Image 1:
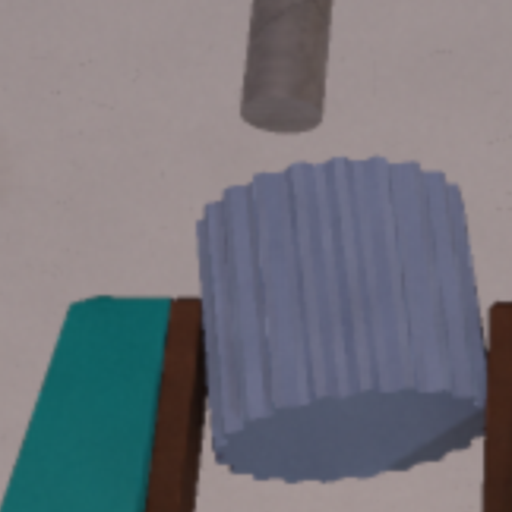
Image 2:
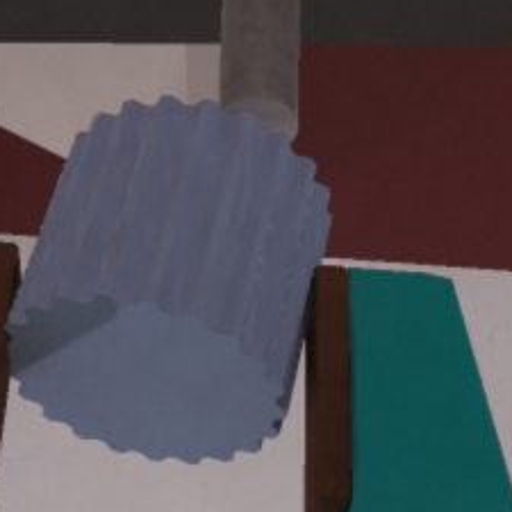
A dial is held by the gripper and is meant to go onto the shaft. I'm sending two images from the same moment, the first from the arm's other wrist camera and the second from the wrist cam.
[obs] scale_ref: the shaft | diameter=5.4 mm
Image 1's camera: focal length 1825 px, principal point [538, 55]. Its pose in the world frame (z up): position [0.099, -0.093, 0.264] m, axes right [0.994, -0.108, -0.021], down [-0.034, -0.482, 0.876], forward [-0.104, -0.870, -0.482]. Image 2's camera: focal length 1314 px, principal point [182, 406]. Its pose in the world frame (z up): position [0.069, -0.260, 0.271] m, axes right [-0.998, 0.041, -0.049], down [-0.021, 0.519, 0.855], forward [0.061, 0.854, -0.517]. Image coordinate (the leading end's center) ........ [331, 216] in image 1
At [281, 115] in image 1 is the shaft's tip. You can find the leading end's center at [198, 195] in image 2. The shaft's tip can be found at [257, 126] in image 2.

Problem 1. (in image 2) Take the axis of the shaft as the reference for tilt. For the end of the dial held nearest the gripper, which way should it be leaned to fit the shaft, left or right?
right

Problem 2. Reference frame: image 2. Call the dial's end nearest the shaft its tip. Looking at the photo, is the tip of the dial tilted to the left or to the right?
To the right.

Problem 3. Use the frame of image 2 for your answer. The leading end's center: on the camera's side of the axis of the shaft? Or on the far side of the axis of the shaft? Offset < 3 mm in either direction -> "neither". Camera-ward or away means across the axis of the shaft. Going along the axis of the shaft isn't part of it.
neither

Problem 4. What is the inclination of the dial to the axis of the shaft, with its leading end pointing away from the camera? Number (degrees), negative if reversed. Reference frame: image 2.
0

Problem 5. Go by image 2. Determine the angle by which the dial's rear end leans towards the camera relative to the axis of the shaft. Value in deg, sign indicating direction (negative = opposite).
0
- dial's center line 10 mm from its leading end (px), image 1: [348, 364]
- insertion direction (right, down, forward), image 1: [0.02, -0.88, 0.48]
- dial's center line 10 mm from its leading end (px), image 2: [160, 321]
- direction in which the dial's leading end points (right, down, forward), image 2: [0.23, -0.83, 0.51]
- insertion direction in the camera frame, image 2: [0.05, -0.85, 0.52]
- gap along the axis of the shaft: 7 mm
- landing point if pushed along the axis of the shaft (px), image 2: [202, 115]
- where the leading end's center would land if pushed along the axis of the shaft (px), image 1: [339, 120]
